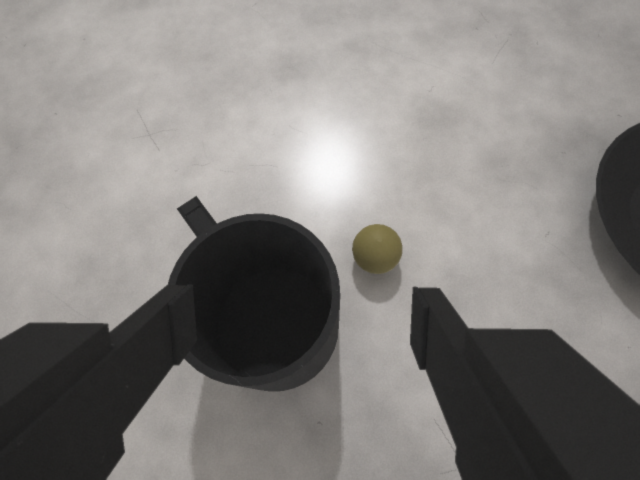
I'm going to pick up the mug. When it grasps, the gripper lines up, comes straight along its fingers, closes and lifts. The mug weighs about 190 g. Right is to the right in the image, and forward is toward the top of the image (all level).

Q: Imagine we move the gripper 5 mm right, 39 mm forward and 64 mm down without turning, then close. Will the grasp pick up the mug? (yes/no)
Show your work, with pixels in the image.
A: Open fingertips: (256, 258) and (390, 259)
Their height above the table: 66 mm
Way in: clear.
The fingers overlap it by 21 mm from their tips.
Width at the pads: 15 mm
Once gripped, the pads press on it about 10° from head-on.
Weight: about 190 g
Center of mass: (261, 305)
The pads can hold that.
Answer: yes

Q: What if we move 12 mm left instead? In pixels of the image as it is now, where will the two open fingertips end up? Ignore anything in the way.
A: (155, 313) and (369, 315)

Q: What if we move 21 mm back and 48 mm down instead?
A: (228, 392) and (394, 395)
